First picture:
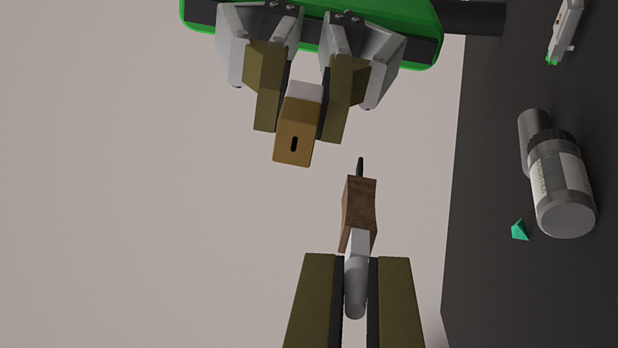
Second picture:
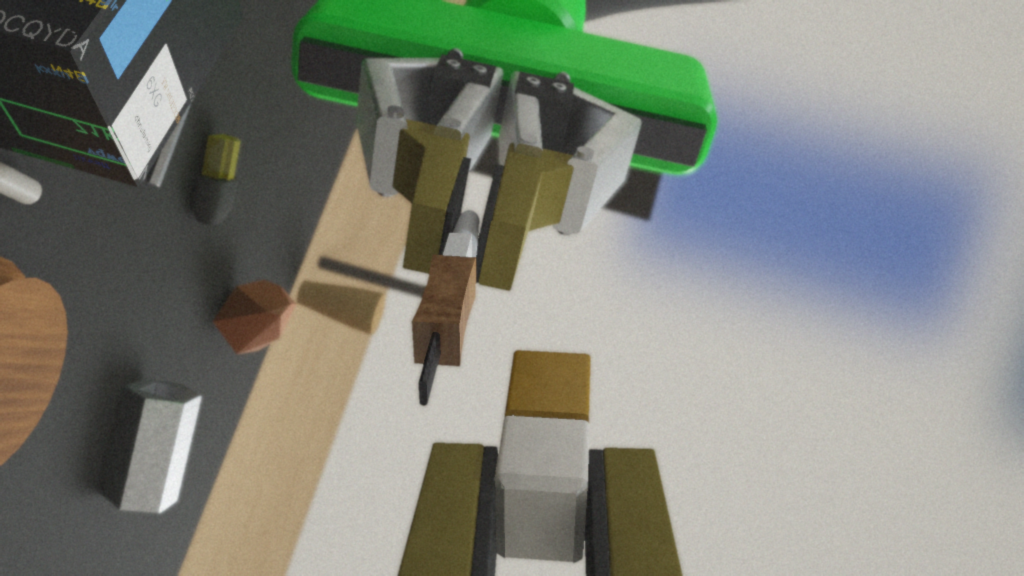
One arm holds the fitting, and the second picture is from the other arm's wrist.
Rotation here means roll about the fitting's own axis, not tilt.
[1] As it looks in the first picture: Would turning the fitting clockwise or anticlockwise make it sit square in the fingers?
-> anticlockwise
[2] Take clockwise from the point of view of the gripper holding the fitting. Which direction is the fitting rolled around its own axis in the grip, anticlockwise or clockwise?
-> clockwise
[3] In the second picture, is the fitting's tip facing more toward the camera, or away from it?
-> toward
